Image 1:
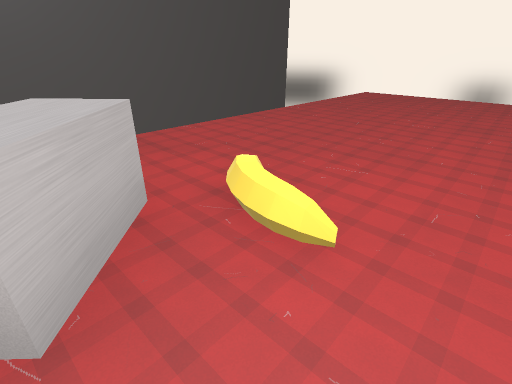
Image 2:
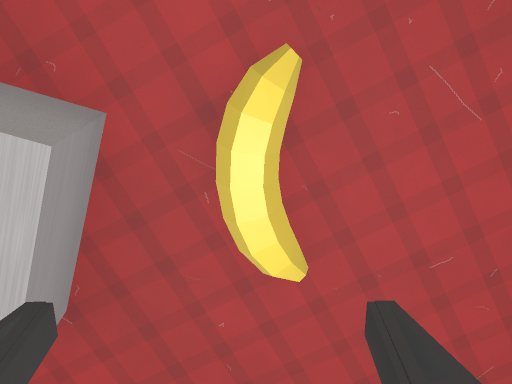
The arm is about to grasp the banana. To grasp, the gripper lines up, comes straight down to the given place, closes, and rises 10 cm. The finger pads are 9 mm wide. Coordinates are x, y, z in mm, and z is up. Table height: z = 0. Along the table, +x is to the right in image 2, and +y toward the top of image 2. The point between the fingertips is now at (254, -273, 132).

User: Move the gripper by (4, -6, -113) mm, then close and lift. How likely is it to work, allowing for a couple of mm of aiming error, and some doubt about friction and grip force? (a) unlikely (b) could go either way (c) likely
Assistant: b

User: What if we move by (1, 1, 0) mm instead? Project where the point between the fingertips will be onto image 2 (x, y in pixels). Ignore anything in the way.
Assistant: (214, 316)

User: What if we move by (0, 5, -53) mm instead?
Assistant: (224, 210)
